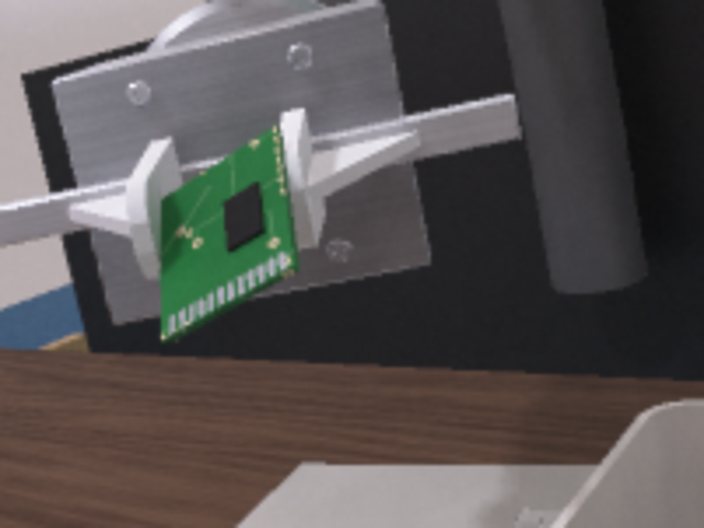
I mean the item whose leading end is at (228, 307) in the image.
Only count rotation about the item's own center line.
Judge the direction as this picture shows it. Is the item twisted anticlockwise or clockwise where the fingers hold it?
Anticlockwise
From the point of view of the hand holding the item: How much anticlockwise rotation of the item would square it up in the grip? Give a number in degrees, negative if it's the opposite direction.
26
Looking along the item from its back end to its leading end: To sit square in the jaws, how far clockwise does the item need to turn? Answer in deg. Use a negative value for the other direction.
-26
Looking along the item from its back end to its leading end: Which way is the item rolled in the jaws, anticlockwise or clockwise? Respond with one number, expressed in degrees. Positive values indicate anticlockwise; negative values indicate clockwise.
-26
